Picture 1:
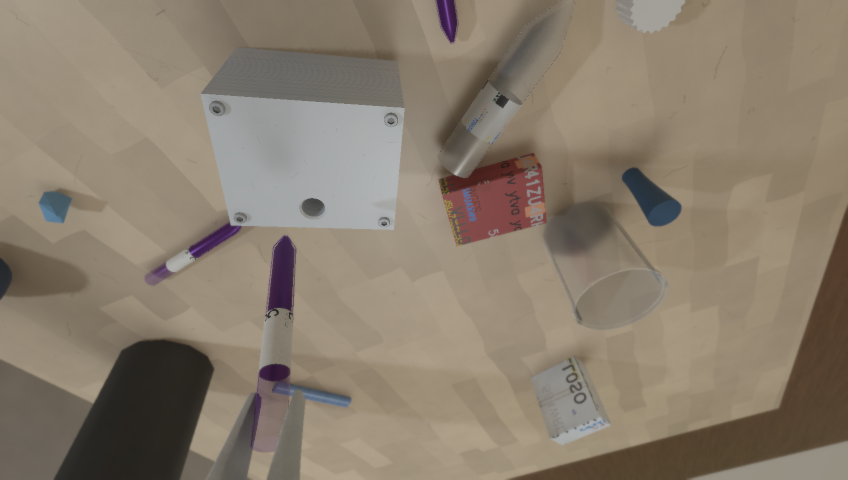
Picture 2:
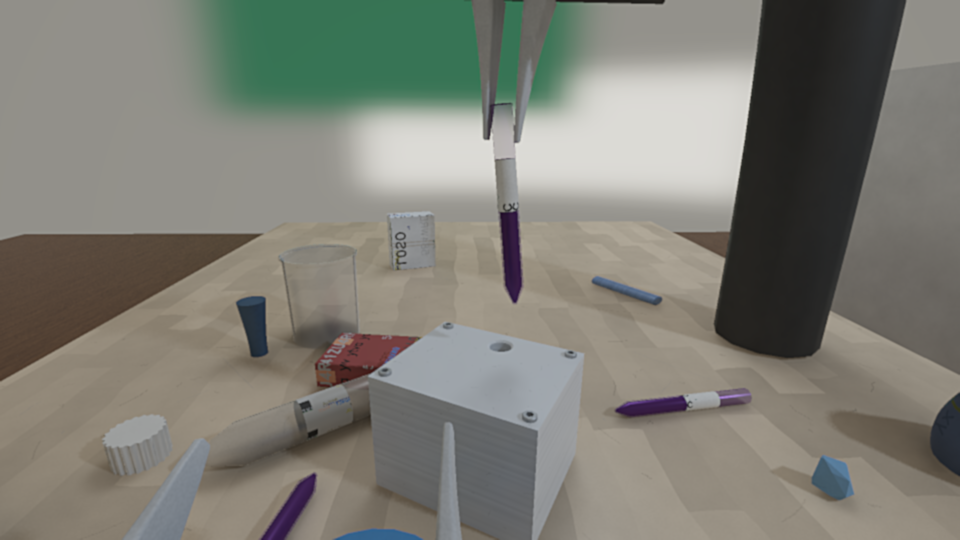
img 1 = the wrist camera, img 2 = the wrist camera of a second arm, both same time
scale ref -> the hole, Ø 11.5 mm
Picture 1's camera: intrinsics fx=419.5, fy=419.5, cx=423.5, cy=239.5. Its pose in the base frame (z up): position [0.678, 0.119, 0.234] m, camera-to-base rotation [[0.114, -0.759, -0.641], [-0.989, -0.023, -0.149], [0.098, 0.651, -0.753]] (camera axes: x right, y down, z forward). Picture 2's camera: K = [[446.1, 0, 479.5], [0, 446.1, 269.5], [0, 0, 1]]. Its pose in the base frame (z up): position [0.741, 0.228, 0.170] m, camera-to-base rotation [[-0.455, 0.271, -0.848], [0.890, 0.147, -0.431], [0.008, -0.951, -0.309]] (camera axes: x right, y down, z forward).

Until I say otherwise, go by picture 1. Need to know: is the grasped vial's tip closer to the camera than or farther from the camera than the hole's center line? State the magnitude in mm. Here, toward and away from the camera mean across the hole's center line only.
2.1 mm closer
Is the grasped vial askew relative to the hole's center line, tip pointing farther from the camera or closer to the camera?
farther
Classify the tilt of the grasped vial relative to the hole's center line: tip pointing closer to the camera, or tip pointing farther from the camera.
farther
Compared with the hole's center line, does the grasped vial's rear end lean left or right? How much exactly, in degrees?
5.3° right
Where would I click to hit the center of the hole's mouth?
(313, 208)
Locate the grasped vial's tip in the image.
(285, 236)
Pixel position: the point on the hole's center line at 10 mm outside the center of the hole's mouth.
(311, 221)
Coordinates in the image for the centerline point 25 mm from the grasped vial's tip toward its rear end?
(282, 276)
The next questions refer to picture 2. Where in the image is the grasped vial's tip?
(514, 303)
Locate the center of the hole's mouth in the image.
(500, 345)
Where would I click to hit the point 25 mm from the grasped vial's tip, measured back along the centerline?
(511, 253)
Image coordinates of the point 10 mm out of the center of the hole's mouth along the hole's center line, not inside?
(500, 328)
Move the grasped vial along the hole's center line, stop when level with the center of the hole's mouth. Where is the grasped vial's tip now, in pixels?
(513, 353)
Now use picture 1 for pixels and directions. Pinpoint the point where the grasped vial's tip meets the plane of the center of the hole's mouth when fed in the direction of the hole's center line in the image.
(293, 201)
